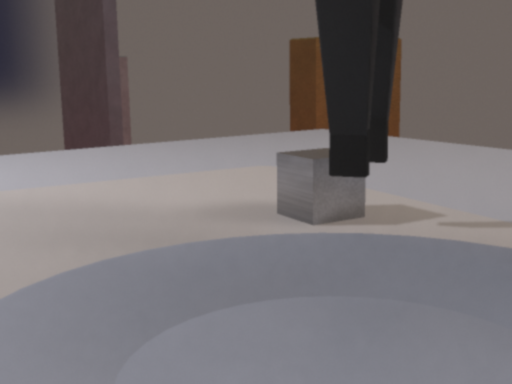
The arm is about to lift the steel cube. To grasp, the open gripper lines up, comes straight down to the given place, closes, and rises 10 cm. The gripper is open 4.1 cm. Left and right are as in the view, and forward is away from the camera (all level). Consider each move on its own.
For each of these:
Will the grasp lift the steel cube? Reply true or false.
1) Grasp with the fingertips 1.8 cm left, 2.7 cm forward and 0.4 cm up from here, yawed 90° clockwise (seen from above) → false
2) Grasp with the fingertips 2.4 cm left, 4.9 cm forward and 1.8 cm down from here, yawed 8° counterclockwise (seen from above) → false
